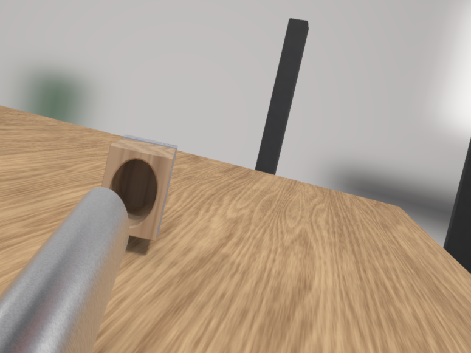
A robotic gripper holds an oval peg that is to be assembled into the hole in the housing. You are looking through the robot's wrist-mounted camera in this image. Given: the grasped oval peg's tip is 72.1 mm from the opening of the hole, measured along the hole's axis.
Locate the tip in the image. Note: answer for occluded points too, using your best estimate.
(101, 228)
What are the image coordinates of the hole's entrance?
(132, 193)
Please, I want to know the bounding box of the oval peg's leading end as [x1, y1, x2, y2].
[76, 189, 127, 266]
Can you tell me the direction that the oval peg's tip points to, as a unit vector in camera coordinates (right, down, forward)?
[0.00, -0.09, 1.00]
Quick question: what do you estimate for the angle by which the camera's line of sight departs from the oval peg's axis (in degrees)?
21 deg
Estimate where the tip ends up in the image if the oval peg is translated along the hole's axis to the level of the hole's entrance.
(124, 195)
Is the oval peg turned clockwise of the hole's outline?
No.
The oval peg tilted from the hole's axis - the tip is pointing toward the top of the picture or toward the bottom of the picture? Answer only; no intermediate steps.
up
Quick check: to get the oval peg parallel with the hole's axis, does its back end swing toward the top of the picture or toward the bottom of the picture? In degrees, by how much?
up, 3 deg
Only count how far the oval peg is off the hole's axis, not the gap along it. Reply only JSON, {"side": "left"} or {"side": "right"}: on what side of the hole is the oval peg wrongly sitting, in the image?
{"side": "left"}
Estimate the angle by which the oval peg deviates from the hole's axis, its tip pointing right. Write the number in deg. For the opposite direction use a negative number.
-1
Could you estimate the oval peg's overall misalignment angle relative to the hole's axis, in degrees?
3 deg
